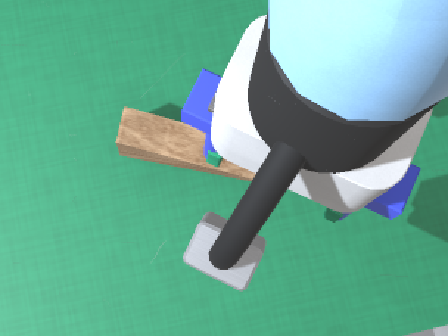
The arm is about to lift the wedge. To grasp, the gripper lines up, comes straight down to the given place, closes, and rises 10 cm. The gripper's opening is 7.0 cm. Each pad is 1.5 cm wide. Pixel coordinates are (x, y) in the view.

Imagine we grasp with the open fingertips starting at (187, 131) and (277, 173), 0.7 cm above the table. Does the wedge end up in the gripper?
No
